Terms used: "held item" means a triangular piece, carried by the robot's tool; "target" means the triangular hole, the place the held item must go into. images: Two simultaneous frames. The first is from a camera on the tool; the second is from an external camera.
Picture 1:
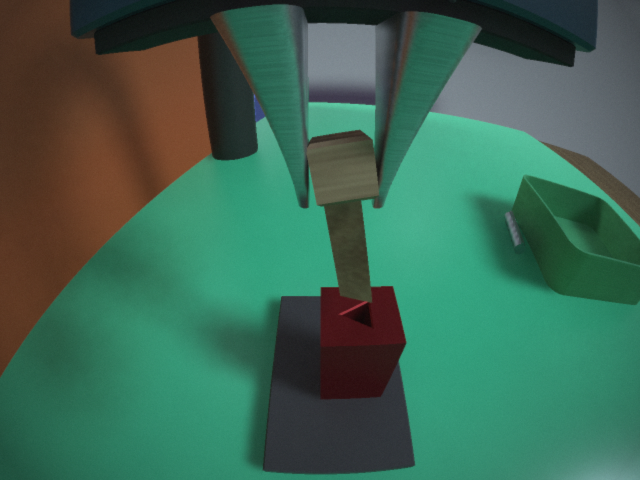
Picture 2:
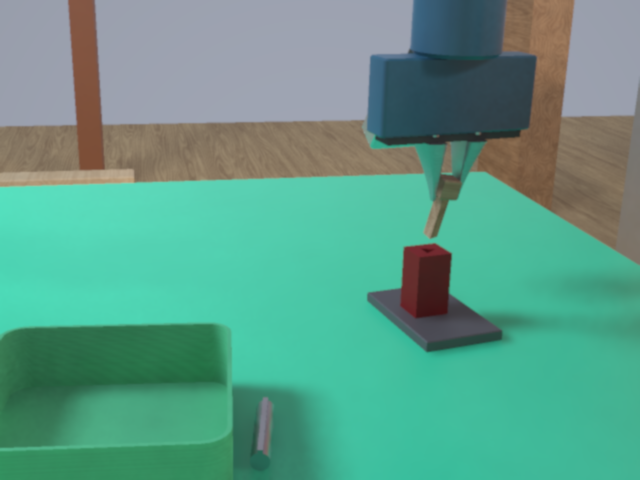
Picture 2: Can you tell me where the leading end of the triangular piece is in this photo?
(430, 236)
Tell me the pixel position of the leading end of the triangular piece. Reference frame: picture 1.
(360, 293)
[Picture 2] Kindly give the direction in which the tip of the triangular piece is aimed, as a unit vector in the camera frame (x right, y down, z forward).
[-0.24, 0.89, 0.38]
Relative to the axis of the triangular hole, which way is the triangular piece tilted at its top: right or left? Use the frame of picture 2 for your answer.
right
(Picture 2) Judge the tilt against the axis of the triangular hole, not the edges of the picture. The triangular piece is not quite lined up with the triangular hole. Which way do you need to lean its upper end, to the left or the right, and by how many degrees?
To the left, 13°
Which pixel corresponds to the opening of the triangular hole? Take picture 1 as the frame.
(360, 313)
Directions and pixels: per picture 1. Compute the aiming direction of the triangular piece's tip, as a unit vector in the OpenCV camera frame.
[0.18, 0.87, 0.46]
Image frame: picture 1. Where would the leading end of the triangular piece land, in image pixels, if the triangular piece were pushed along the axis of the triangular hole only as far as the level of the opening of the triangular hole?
(357, 313)
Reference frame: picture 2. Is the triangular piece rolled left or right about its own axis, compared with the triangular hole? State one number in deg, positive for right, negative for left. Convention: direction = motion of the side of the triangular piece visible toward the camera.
0
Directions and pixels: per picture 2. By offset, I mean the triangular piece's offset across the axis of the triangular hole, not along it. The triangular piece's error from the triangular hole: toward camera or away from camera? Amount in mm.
Away from camera, 0.7 mm.
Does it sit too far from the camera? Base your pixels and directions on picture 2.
Yes.
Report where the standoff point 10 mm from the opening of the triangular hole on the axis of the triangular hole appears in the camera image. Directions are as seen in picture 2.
(428, 237)
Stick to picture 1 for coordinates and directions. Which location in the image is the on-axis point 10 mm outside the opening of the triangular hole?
(364, 294)
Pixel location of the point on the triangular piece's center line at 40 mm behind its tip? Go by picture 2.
(446, 187)
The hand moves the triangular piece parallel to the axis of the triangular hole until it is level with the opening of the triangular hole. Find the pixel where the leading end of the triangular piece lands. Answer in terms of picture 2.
(429, 249)
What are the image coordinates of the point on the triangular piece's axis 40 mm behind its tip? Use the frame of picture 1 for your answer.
(342, 166)
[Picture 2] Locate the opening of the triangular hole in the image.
(427, 249)
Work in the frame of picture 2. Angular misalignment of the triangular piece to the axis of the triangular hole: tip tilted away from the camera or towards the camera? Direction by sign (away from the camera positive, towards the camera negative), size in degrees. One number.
3
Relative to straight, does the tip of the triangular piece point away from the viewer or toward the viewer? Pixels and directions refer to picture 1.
toward
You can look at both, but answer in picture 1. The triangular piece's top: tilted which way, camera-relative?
Away from the camera.
